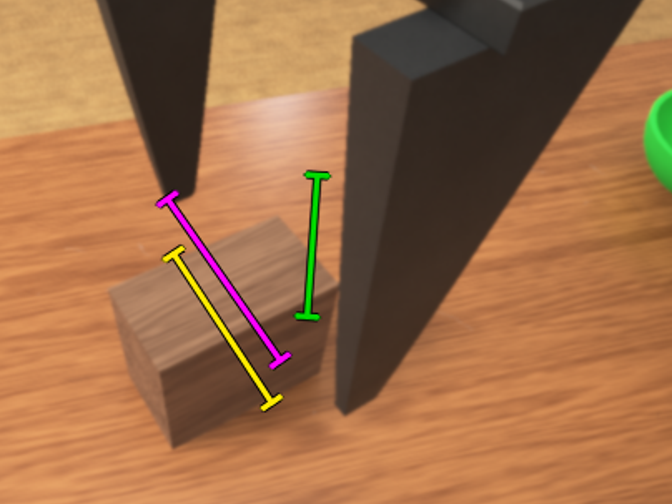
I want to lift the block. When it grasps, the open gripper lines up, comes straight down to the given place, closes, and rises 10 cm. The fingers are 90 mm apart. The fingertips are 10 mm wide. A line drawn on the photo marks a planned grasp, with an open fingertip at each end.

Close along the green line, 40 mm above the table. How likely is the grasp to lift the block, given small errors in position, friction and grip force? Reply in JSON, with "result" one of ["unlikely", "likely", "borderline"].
{"result": "unlikely"}
